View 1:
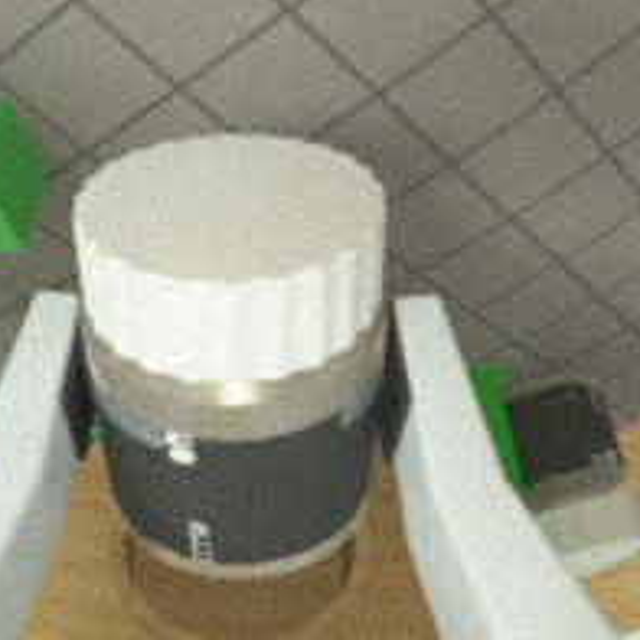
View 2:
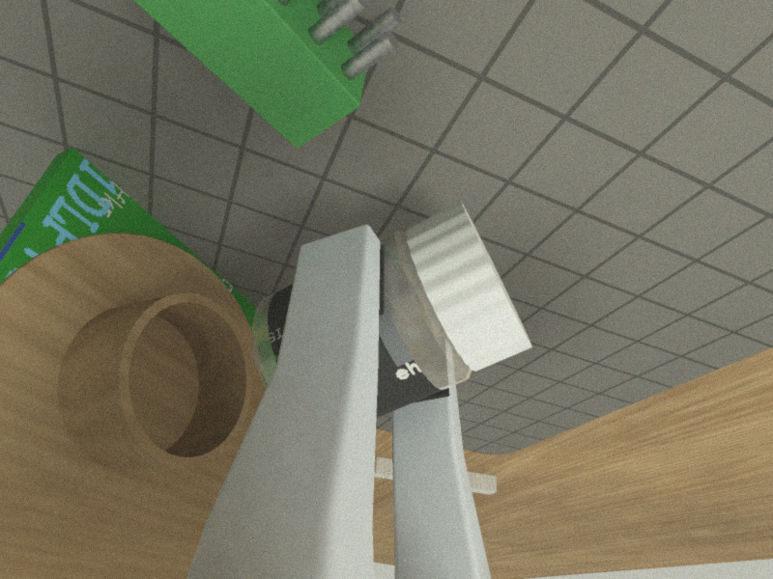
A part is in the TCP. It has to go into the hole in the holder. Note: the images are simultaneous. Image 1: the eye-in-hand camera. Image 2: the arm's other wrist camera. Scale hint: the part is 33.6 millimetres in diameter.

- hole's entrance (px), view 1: (239, 542)
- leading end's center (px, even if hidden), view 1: (241, 490)
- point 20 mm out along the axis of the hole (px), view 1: (241, 505)
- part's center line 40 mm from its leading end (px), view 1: (231, 263)
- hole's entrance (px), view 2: (195, 377)
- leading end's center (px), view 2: (294, 368)
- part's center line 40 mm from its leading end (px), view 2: (457, 291)
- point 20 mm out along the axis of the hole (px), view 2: (261, 368)
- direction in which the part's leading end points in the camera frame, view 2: [-0.87, 0.43, 0.23]
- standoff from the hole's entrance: 29.3 mm
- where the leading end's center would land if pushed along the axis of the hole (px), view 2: (194, 380)
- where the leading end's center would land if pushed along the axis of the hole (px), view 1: (239, 547)

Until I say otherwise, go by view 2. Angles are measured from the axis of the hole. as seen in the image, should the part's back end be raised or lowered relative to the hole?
it should be lowered.

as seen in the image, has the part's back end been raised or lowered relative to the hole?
it's been raised.

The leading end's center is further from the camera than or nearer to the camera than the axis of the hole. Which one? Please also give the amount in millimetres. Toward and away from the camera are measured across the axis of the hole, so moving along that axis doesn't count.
nearer, 0.5 mm

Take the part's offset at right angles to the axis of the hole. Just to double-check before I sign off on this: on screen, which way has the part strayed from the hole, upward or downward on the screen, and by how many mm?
Downward, 0.8 mm

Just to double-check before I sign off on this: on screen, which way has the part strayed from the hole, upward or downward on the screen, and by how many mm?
Downward, 0.8 mm

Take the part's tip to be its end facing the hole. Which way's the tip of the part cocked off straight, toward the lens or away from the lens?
Toward
